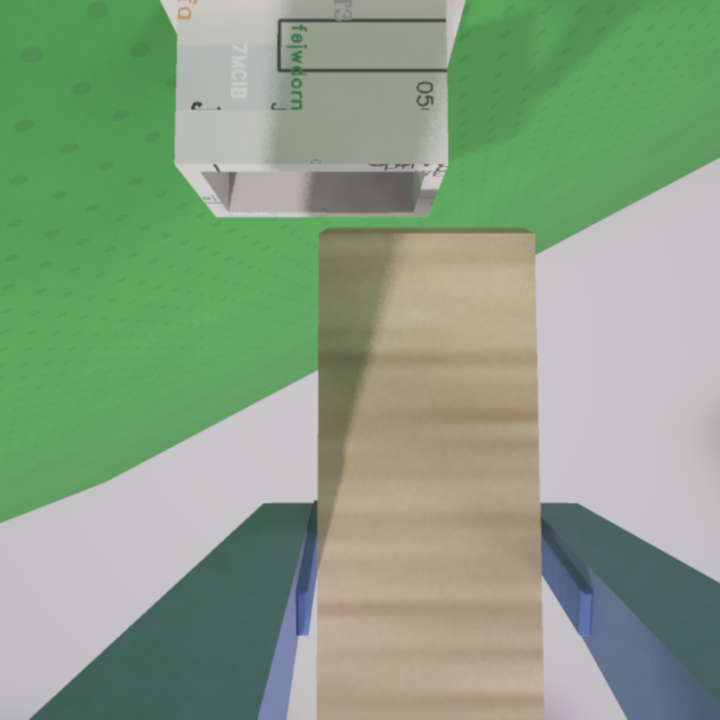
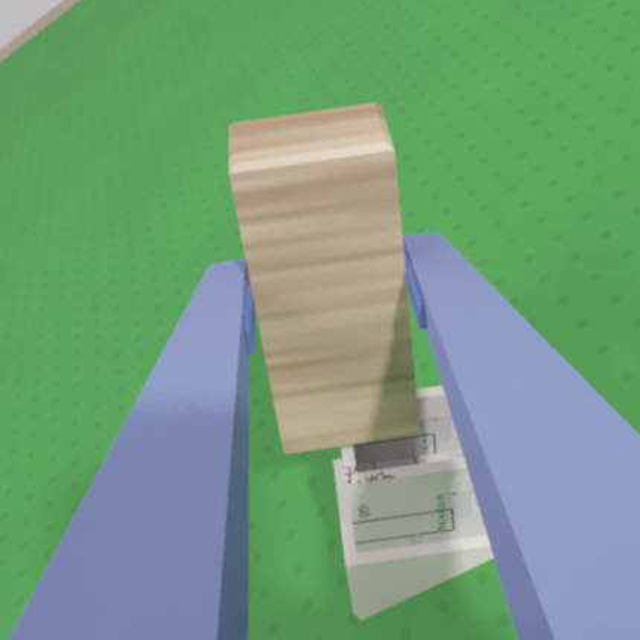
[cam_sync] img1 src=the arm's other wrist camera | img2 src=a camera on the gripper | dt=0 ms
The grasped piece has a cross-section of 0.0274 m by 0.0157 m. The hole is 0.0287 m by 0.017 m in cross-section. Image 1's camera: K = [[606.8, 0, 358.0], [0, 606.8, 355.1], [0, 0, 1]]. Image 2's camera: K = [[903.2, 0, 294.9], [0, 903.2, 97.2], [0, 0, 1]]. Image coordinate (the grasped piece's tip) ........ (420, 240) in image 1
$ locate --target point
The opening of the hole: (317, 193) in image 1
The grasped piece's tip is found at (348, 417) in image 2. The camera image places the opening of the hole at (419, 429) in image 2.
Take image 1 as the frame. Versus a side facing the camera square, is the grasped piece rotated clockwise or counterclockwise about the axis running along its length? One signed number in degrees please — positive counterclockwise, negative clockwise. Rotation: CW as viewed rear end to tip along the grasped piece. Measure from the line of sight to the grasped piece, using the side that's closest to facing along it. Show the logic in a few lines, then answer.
Across its tip, its midline runs from (330, 240) to (510, 240)
Square to the camera, that would run from (331, 243) to (512, 238)
So it's rolled about 6° clockwise
=> -6
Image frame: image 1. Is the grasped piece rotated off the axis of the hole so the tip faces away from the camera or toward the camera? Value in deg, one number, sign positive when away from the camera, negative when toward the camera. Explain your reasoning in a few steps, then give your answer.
If it were straight, the grasped piece would be seen about 75° from end-on
It's seen about 75° from end-on
Its rear end leans 75 - 75 = 0°
=> 0
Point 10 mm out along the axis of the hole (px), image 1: (317, 263)
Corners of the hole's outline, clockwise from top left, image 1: (199, 171), (425, 171), (413, 212), (228, 212)
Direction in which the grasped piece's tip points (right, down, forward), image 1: [0.00, -1.00, 0.07]
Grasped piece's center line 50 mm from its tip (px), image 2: (320, 222)
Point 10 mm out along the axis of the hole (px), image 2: (416, 395)
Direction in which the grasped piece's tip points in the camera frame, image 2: [0.13, 0.87, 0.47]
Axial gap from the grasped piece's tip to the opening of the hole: 6.8 mm
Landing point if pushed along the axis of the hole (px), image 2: (351, 440)
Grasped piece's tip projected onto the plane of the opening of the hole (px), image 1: (420, 193)
